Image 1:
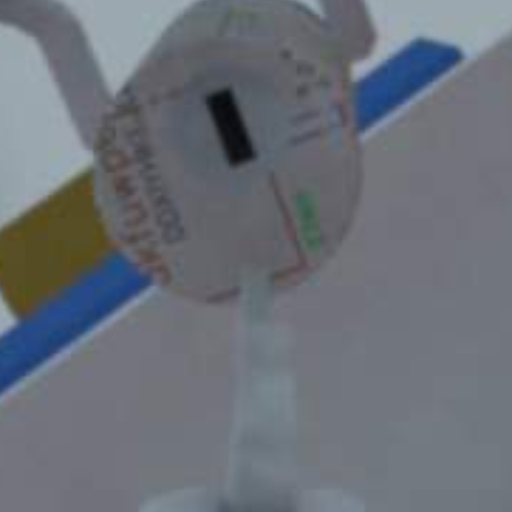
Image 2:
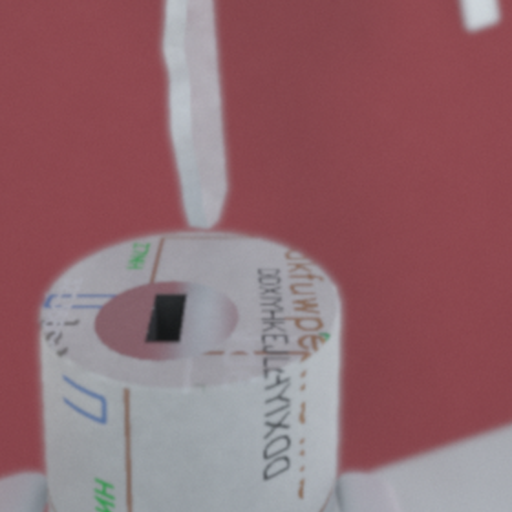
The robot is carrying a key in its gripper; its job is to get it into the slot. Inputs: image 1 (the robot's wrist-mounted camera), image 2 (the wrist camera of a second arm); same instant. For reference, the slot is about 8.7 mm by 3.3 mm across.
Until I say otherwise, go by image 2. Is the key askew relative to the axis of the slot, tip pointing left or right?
right
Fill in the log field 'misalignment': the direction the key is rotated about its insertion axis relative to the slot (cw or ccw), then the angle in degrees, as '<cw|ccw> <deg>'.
cw 26
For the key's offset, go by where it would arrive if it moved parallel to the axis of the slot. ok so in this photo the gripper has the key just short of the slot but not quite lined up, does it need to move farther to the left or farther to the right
farther to the left
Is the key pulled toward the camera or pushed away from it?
pushed
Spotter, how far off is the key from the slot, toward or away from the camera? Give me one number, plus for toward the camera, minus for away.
-15.6 mm
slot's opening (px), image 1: (230, 127)
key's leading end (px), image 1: (254, 277)
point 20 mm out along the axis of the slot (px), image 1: (211, 189)
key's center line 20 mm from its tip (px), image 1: (253, 366)
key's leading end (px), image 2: (204, 223)
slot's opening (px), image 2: (167, 317)
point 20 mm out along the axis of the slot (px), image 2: (163, 118)
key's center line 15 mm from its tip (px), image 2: (194, 102)
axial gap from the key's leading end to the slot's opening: 2.7 mm
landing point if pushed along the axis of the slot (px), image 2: (204, 244)
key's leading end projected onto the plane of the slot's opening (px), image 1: (256, 266)
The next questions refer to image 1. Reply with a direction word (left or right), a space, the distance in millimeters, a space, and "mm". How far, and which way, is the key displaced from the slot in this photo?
right 6.3 mm
